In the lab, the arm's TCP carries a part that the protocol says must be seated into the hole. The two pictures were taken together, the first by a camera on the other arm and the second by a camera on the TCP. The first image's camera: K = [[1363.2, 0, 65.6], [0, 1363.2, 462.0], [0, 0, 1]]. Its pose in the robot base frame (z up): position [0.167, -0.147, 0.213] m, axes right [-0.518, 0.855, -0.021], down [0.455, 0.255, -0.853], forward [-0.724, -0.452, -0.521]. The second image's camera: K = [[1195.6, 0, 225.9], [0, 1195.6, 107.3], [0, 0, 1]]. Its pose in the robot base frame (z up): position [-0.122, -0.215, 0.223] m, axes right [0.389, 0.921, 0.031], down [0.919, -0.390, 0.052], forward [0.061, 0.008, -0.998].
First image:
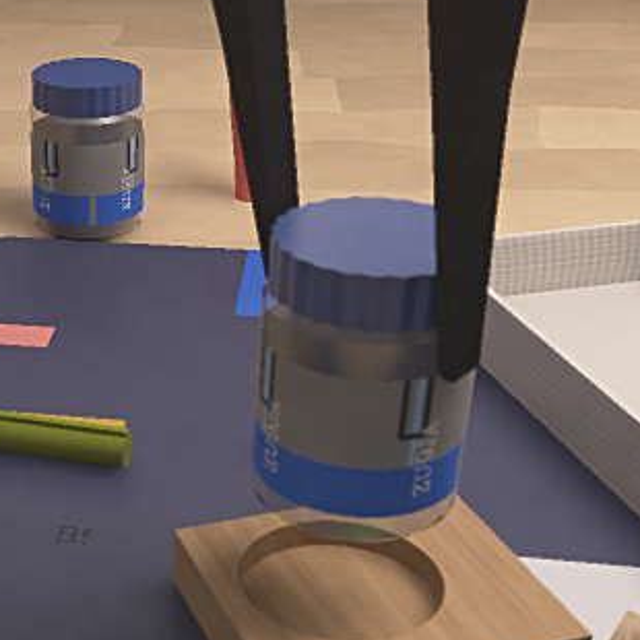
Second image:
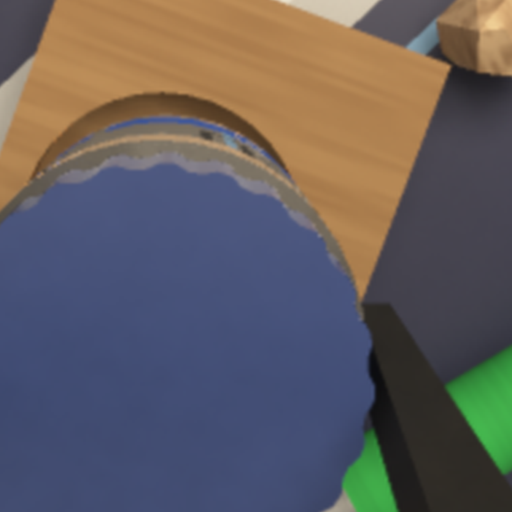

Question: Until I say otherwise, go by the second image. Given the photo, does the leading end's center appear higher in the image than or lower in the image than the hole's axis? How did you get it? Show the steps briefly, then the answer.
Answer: Leading end at (165, 266), hole at (161, 234)
Gap along the axis ≈ 26.1 mm
Pushed straight in, it lands at (168, 238)
Its miss has a component of 4.1 px toward the bottom of the picture
Scale that way ≈ 5.71 px/mm
Offset = 4.1 / 5.71 = 0.7 mm
=> lower
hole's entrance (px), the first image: (340, 577)
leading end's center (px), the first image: (351, 489)
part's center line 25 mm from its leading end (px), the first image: (361, 395)
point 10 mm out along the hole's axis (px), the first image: (343, 543)
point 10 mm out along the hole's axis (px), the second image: (159, 243)
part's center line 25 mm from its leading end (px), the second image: (162, 301)
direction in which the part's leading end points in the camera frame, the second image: [-0.03, -0.05, 1.00]
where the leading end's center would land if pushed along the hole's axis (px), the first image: (341, 580)
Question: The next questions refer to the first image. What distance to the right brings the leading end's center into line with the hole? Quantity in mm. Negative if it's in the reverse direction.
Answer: -0.5
